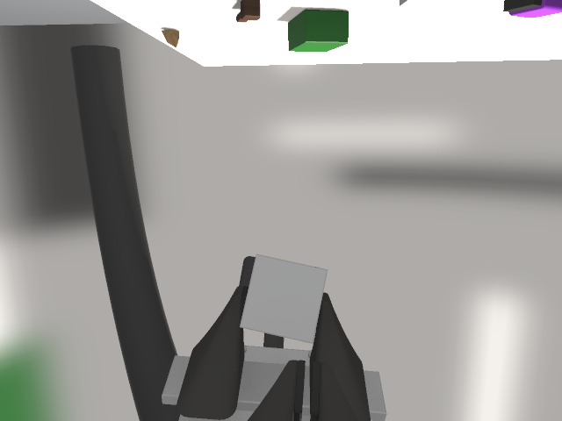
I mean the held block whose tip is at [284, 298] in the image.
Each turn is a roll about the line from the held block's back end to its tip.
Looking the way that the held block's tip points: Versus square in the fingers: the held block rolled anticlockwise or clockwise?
Anticlockwise

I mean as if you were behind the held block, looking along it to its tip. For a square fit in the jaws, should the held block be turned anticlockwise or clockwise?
Clockwise
